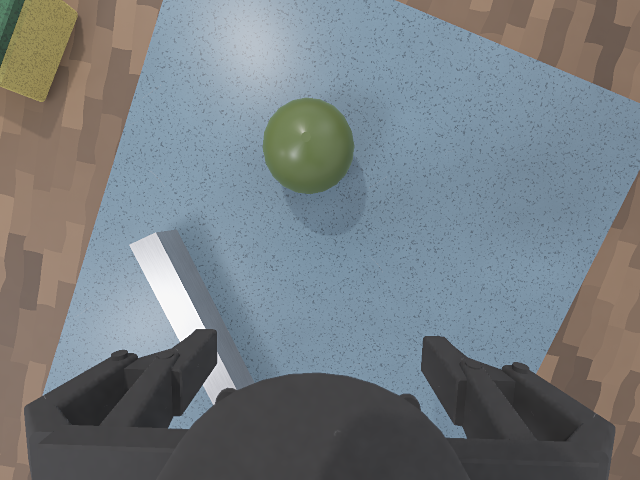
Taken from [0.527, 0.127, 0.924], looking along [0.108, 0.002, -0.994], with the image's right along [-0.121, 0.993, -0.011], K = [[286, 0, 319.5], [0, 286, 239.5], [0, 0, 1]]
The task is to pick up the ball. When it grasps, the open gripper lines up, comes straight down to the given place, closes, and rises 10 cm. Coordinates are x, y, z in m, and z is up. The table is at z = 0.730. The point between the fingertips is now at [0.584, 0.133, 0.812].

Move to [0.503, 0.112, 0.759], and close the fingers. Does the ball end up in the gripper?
Yes.
